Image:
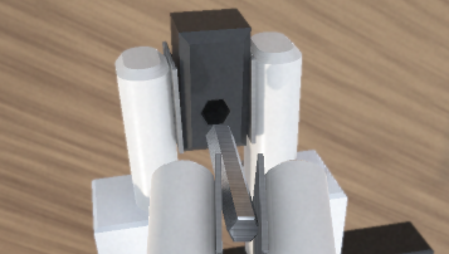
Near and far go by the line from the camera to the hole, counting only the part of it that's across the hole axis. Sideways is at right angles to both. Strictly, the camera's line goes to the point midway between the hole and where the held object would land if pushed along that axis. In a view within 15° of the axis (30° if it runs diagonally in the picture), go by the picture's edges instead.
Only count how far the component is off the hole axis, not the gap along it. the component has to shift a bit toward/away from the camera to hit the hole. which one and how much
toward, 2 mm
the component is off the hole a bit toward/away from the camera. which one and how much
away, 2 mm
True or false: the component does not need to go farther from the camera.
True
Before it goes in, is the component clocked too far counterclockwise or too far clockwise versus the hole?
clockwise
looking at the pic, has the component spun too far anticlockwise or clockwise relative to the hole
clockwise
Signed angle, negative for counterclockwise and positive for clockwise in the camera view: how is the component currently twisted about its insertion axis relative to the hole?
5.9°
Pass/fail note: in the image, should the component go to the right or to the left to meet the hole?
To the right
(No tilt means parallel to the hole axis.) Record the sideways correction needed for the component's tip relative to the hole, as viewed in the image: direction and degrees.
Left, 4.0°
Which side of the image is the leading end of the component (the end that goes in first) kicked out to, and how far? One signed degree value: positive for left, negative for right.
-4.0°
